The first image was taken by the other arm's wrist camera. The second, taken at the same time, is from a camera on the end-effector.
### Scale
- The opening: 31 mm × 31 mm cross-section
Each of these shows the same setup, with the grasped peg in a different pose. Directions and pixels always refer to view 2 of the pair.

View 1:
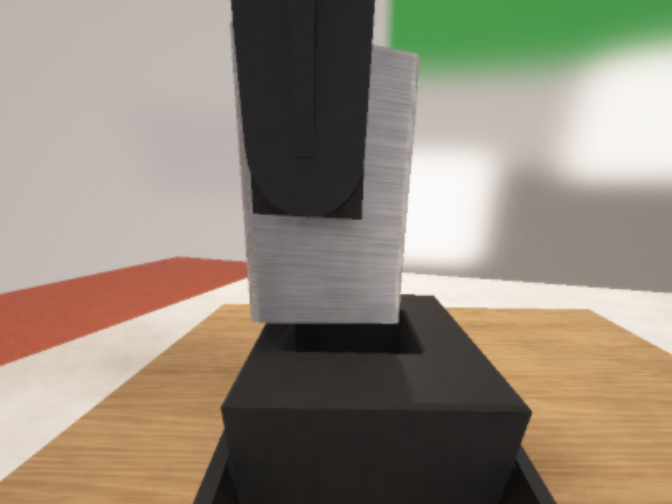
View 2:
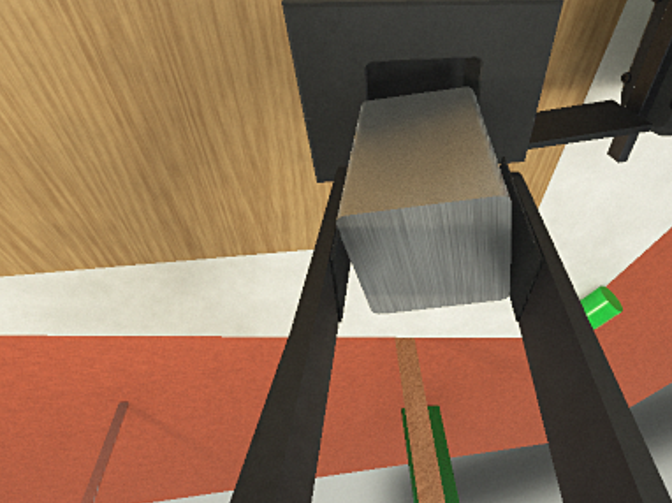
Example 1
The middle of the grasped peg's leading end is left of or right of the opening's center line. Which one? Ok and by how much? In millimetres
3.2 mm left

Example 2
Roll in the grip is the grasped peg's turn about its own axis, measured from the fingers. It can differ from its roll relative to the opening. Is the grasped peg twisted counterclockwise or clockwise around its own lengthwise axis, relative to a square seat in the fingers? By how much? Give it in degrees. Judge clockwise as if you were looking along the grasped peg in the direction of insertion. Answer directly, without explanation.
12° counterclockwise

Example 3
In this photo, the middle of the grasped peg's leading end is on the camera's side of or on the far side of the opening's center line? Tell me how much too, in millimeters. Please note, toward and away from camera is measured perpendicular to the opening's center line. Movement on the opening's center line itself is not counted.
6.8 mm to the far side

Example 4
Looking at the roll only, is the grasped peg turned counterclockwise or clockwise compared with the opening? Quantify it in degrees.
9° counterclockwise

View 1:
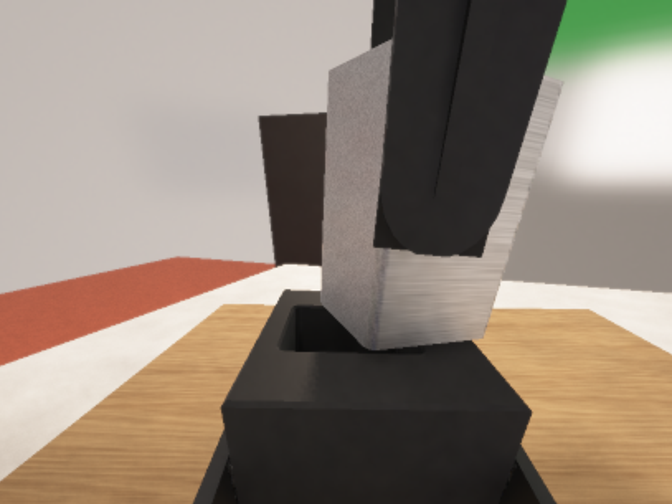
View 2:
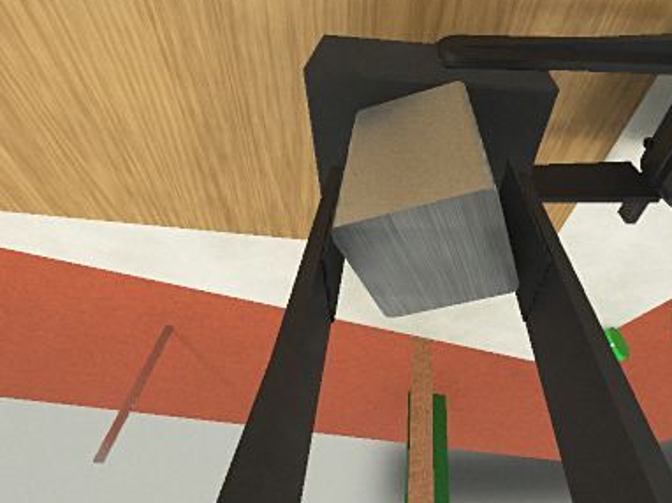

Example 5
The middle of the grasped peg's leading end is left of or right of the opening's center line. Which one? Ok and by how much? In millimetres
1.2 mm right

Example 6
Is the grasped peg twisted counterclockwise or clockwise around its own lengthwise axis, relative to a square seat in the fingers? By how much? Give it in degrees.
21° counterclockwise

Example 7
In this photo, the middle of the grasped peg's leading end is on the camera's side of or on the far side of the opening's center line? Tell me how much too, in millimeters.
11.4 mm to the camera's side

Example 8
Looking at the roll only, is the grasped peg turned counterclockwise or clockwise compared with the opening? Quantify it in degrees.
21° counterclockwise
